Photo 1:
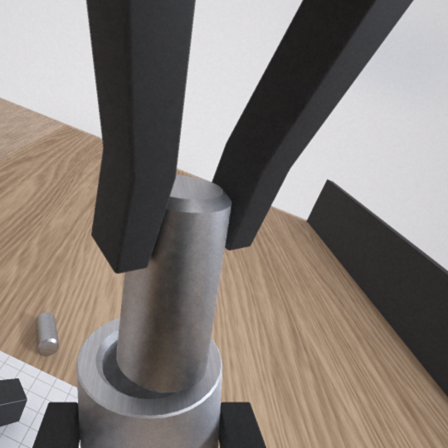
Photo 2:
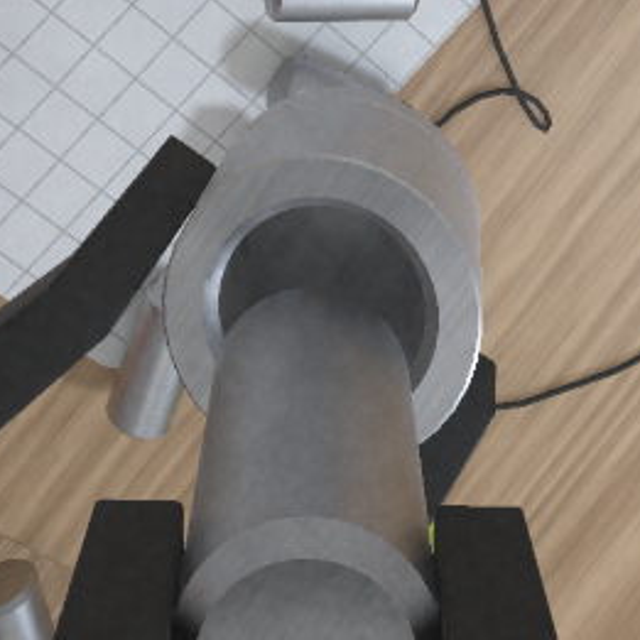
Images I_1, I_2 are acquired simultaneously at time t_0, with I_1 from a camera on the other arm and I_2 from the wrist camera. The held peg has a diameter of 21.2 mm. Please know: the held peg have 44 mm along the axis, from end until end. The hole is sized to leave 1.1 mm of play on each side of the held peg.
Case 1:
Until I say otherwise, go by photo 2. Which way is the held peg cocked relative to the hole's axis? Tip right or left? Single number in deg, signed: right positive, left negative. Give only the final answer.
-6.5

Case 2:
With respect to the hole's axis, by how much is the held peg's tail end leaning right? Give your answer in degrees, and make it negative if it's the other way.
+6.5

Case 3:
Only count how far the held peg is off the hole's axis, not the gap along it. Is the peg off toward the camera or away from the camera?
away from the camera

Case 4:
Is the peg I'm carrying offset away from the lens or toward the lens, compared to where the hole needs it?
It's offset away from the lens.
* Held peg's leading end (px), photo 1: x=160, y=365
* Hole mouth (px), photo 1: x=149, y=356
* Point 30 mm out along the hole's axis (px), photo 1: x=149, y=245
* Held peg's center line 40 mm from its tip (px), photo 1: x=180, y=204
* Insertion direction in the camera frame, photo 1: [0.00, 0.97, 0.26]
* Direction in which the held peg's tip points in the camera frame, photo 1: [-0.10, 0.97, 0.21]
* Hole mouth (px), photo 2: x=319, y=315
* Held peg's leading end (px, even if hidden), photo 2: x=311, y=374
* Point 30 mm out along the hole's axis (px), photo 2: x=279, y=466
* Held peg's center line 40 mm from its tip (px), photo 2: x=306, y=631
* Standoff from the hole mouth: 1.8 mm
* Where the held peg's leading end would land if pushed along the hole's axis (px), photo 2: x=313, y=366
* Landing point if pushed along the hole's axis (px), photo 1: x=160, y=372
